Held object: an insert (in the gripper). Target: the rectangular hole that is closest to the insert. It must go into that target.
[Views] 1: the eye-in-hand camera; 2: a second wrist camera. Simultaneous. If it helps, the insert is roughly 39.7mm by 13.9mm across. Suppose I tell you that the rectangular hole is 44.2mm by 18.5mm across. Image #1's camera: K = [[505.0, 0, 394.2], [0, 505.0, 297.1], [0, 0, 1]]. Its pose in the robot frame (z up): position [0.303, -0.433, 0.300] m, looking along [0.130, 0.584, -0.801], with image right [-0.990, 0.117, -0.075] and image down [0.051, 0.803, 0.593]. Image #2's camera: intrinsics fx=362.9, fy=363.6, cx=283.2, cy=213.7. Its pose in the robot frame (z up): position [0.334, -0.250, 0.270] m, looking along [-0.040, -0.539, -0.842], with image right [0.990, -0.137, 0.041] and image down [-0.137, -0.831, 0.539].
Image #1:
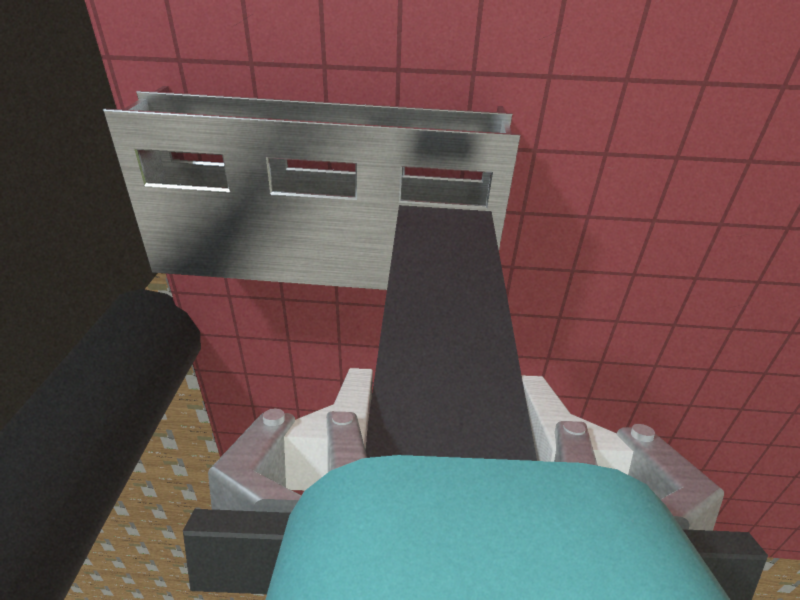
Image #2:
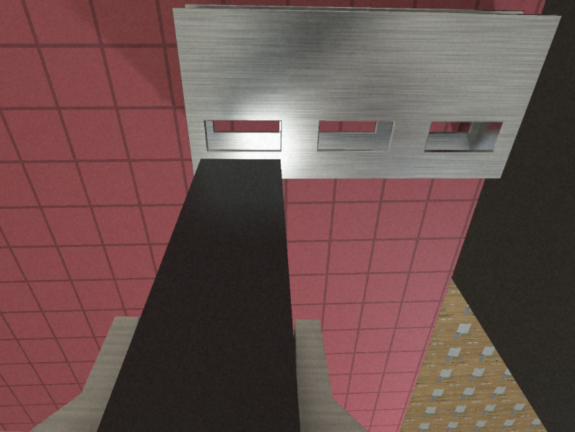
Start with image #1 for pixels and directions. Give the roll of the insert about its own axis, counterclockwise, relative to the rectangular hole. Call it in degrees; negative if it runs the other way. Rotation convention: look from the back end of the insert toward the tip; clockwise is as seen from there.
0
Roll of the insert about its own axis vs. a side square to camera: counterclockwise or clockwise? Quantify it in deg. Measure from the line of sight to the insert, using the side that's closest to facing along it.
clockwise, 6°
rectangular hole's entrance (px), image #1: (444, 187)
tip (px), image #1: (443, 222)
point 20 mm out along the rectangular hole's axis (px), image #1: (444, 205)
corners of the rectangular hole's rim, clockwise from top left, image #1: (402, 167), (491, 173), (485, 207), (400, 201)
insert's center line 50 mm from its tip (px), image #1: (444, 289)
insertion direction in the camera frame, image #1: [0.07, -0.59, 0.80]
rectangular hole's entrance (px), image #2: (243, 136)
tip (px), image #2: (241, 171)
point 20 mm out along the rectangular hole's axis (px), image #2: (241, 149)
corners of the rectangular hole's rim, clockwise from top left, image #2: (205, 121), (280, 121), (280, 150), (208, 150)
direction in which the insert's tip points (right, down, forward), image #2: [-0.04, -0.54, 0.84]
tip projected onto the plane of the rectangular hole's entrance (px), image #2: (245, 140)
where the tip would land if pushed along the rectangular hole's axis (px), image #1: (443, 182)
